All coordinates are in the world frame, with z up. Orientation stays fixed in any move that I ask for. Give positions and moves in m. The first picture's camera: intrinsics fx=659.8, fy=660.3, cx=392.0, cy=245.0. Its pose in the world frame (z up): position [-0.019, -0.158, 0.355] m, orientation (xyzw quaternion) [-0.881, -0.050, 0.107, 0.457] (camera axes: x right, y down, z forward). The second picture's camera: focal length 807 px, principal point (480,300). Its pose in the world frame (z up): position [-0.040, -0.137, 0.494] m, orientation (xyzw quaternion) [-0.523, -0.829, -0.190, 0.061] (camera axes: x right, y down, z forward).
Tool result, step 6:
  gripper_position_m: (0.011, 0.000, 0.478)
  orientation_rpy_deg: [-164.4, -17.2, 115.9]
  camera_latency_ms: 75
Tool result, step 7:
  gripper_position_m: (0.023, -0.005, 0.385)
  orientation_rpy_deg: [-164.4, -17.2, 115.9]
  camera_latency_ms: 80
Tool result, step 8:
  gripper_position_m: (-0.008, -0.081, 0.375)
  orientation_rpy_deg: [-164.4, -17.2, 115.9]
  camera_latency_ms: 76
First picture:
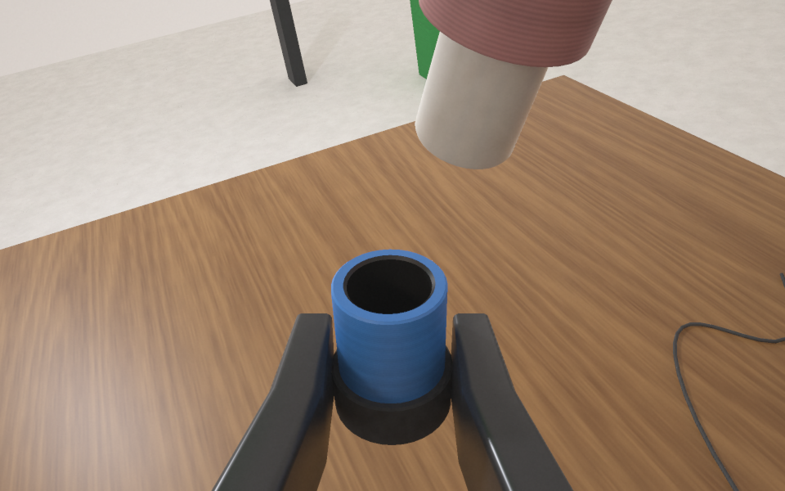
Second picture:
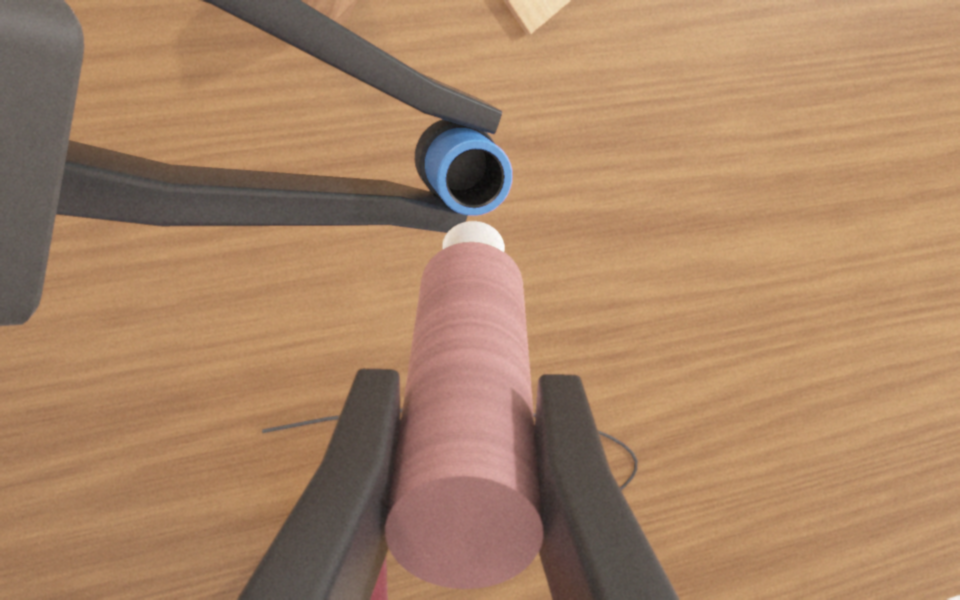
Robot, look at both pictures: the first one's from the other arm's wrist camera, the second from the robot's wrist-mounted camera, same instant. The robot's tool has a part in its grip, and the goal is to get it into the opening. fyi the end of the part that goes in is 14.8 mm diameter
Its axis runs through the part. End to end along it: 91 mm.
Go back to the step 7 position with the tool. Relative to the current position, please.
(0.031, 0.076, 0.010)
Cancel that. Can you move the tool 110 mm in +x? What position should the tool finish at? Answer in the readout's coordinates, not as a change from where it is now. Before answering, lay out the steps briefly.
Now at (-0.008, -0.081, 0.375)
Move by (0.110, 0.000, 0.000)
x: -0.008 + 0.110 = 0.102
y: -0.081 + 0.000 = -0.081
z: 0.375 + 0.000 = 0.375
=> (0.102, -0.081, 0.375)
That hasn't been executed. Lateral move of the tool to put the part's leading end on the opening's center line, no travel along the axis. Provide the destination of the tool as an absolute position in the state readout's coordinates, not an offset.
(-0.020, -0.079, 0.377)
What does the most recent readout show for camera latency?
76 ms
